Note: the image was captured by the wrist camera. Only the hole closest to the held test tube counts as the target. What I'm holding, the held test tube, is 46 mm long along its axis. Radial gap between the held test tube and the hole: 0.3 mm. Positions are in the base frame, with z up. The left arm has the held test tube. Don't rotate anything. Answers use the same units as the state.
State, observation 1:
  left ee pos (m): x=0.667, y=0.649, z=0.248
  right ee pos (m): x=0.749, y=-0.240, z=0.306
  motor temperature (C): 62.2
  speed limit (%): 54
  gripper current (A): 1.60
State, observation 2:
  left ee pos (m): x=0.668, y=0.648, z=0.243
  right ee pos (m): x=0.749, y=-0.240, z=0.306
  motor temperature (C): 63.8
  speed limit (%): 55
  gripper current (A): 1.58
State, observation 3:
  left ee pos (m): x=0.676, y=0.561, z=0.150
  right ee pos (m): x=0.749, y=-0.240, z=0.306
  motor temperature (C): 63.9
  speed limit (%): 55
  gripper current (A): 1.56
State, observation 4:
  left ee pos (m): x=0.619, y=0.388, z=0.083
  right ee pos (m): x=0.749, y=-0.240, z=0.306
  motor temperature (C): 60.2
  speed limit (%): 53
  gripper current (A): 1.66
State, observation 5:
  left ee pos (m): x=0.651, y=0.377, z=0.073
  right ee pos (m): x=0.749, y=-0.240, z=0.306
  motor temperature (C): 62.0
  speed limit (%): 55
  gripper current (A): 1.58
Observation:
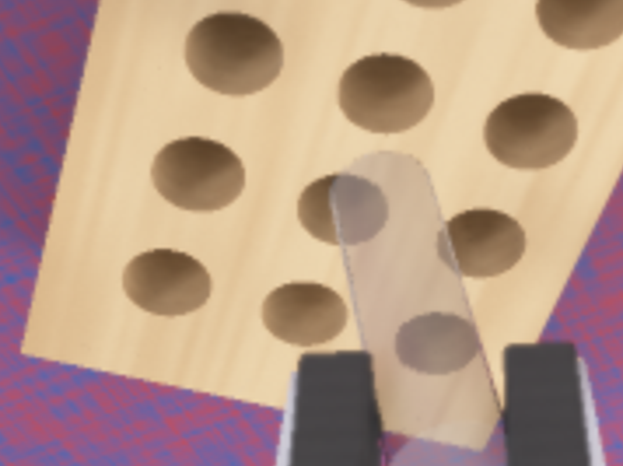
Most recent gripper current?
1.58 A

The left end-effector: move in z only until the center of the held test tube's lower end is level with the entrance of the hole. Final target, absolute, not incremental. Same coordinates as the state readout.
x=0.651, y=0.377, z=0.052

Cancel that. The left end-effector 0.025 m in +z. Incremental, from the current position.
x=0.000, y=0.000, z=0.025
